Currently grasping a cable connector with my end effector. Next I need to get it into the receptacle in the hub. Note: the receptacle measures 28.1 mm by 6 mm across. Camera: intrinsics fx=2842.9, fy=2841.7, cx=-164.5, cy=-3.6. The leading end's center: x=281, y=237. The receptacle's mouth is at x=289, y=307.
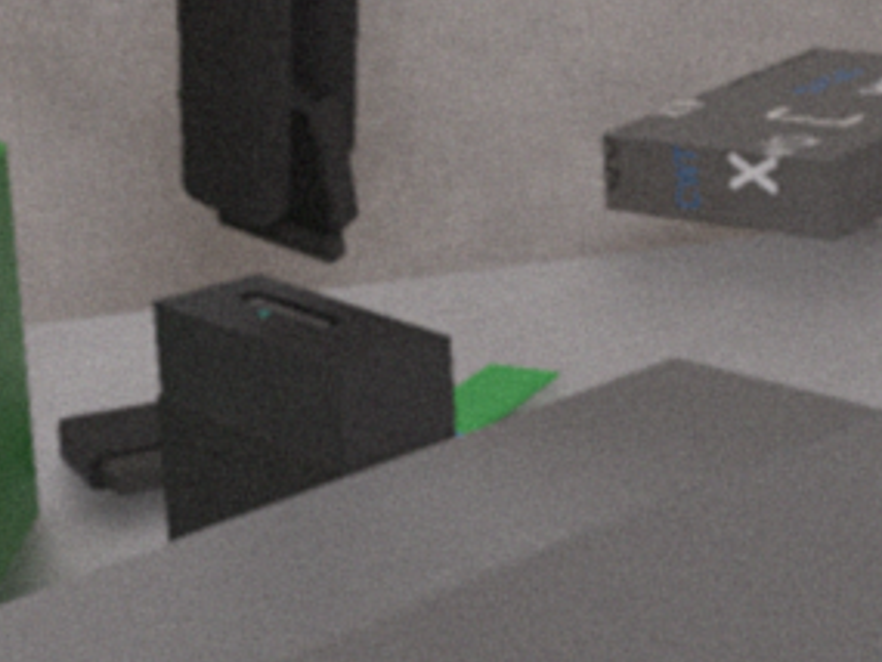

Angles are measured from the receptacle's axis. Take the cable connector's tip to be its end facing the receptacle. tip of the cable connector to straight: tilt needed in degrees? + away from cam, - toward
-21°

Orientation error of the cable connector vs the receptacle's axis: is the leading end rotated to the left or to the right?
Right

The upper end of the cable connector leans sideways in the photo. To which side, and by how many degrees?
Left, 4°

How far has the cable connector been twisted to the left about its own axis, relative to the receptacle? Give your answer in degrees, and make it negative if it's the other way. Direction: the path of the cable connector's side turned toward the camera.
-14

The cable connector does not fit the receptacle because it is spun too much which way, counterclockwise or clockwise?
counterclockwise

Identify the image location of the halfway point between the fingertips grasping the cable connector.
x=269, y=166

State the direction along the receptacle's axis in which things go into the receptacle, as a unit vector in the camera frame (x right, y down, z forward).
[0.10, 0.98, 0.18]

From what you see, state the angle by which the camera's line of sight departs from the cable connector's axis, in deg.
53

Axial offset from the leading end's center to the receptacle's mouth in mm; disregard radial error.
13.2 mm

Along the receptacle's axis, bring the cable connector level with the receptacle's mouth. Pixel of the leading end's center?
x=286, y=305

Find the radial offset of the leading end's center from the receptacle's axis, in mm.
1.5
